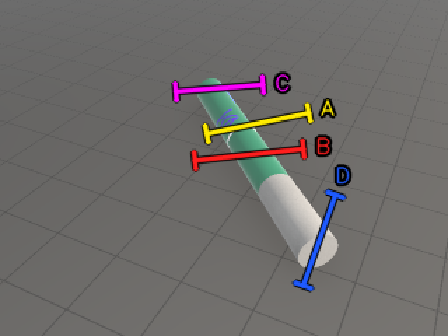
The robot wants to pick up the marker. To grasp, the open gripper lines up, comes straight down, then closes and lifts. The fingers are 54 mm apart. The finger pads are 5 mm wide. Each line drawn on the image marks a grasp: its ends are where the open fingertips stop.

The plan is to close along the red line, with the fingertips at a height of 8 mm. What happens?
It's held firmly, and lifts cleanly.
